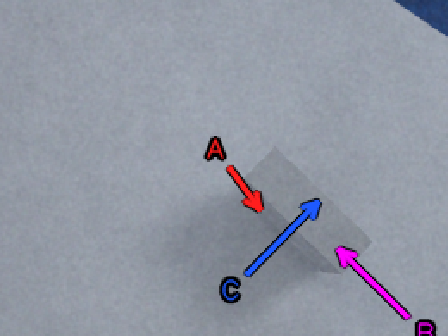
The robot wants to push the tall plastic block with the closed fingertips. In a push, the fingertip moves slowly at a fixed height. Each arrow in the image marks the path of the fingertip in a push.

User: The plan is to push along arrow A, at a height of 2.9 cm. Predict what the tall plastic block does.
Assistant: It slides, and turns counterclockwise by about 15° (seen from above).
